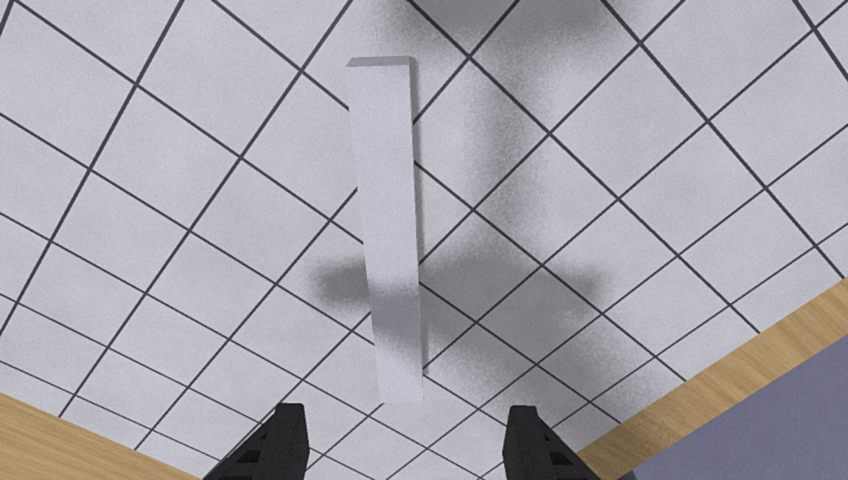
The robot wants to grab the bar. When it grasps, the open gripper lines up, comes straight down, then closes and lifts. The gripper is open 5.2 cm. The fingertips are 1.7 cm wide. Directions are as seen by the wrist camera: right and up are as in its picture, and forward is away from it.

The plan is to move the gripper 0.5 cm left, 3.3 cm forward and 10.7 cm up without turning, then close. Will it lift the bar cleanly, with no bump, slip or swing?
Yes.

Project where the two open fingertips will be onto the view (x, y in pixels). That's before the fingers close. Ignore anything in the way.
(317, 65) and (474, 70)

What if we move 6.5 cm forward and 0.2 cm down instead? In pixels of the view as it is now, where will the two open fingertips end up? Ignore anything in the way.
(347, 368) and (477, 369)

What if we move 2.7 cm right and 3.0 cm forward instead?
(414, 391) and (572, 392)
